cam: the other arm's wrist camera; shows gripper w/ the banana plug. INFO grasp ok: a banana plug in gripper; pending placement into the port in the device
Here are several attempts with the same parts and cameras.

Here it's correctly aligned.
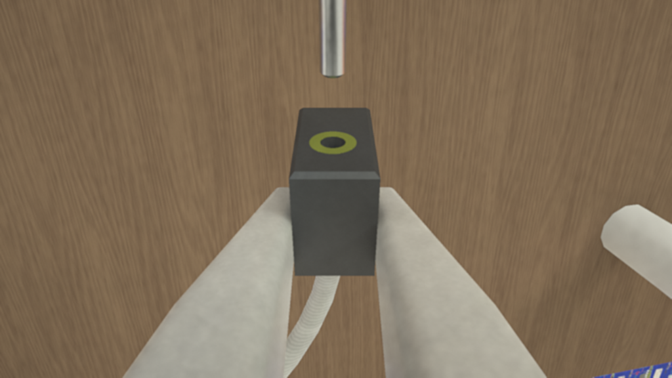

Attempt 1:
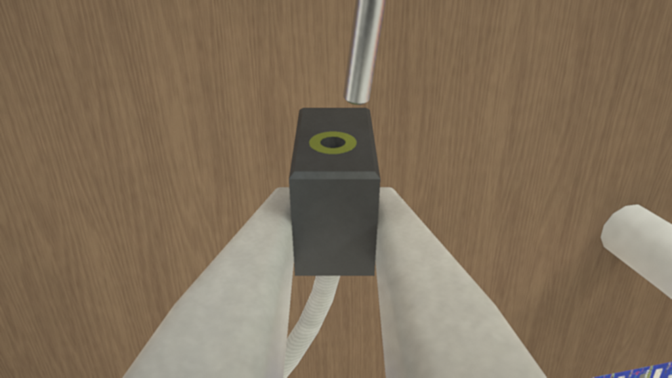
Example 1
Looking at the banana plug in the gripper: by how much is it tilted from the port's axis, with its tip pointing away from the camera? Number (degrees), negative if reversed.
+3
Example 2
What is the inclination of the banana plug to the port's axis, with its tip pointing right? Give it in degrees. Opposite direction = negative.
-6
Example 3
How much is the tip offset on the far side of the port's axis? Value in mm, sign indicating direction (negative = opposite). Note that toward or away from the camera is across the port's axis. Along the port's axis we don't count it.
-4
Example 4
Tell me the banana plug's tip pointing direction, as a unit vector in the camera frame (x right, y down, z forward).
[-0.11, 0.80, 0.60]

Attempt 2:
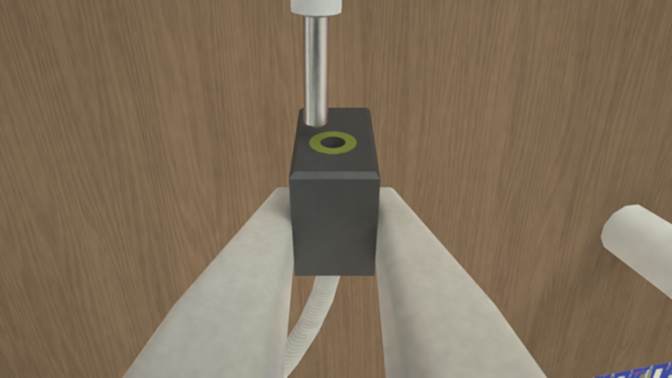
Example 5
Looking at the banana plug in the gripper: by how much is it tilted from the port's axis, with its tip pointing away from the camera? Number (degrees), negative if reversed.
-3
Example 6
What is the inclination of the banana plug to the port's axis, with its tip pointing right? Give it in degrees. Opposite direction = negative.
-1
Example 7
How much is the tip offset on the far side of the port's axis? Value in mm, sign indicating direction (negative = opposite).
+2
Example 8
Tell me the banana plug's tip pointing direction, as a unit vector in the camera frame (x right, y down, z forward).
[-0.02, 0.86, 0.51]

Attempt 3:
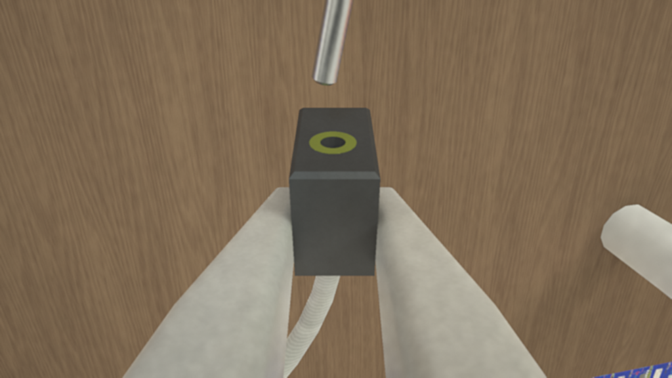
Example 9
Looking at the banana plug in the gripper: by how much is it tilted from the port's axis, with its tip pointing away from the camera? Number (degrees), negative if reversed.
0
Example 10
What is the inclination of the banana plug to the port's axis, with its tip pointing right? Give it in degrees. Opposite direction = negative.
-11
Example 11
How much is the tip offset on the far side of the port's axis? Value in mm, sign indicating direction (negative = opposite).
0
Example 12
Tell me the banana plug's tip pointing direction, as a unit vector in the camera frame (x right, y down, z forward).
[-0.19, 0.82, 0.53]

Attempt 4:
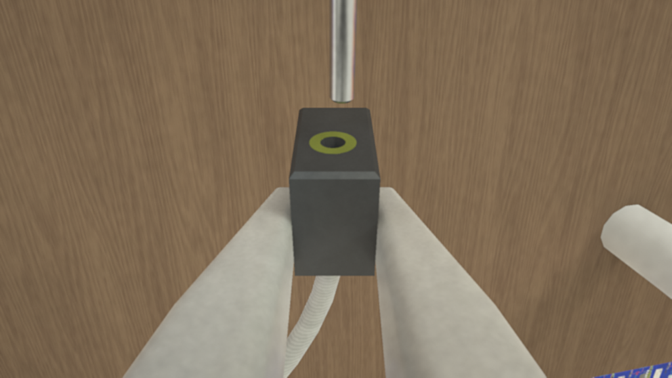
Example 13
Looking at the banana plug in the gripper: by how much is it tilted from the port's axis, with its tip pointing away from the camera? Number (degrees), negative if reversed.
0
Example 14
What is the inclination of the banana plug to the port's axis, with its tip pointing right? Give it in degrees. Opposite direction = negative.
0
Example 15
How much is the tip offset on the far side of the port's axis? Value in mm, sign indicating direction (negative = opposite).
0
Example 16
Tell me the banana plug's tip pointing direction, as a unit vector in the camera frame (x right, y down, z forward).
[-0.01, 0.84, 0.55]

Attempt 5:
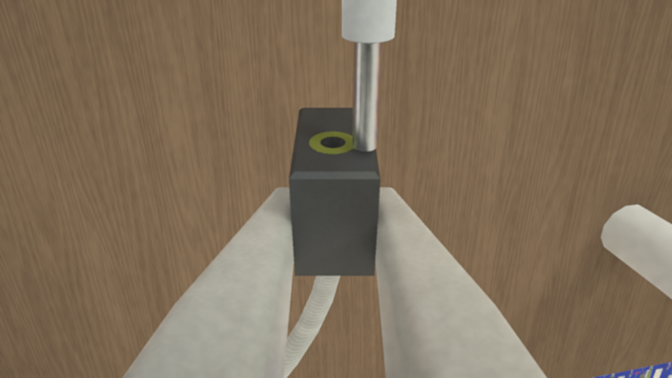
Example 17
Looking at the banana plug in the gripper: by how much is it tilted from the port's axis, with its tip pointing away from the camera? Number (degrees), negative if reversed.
-1
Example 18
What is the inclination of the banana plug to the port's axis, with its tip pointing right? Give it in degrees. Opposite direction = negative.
0
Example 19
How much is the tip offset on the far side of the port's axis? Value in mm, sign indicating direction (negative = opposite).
-2
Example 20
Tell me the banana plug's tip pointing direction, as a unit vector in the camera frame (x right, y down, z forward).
[0.01, 0.84, 0.54]

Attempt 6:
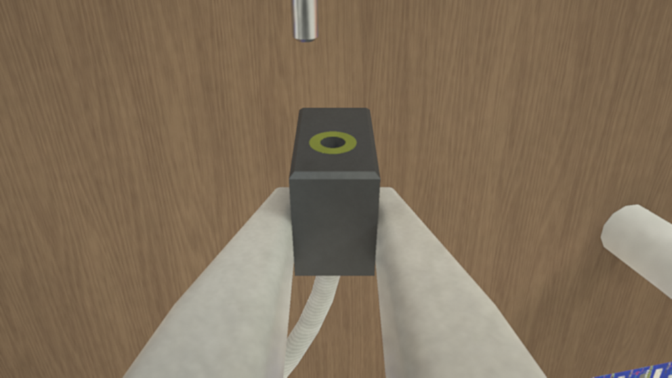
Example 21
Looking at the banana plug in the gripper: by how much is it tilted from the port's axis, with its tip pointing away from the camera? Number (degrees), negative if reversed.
0
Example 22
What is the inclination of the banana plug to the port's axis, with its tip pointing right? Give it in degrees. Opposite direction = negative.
0
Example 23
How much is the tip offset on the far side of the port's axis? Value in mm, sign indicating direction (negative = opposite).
+2
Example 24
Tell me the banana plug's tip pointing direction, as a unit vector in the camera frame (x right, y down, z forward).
[0.00, 0.84, 0.55]

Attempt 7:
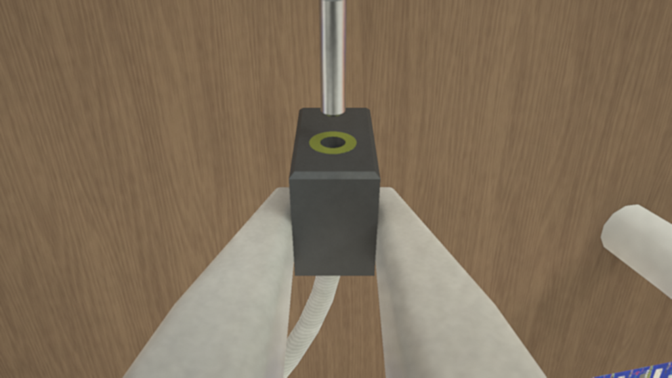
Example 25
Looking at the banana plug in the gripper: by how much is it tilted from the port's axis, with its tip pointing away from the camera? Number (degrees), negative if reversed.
0
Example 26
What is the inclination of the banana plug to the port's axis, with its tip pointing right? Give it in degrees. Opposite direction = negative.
0
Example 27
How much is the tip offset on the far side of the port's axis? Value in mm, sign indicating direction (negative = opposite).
0
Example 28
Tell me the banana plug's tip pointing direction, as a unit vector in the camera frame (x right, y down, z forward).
[0.00, 0.84, 0.55]
